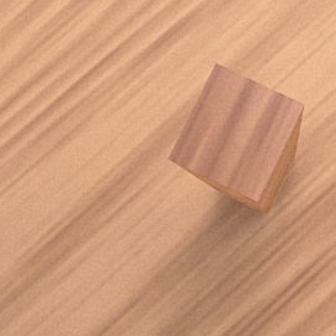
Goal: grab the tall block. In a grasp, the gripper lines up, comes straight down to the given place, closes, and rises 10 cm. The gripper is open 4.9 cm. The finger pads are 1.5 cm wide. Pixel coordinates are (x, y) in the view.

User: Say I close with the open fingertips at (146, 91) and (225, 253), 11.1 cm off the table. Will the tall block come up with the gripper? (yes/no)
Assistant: no
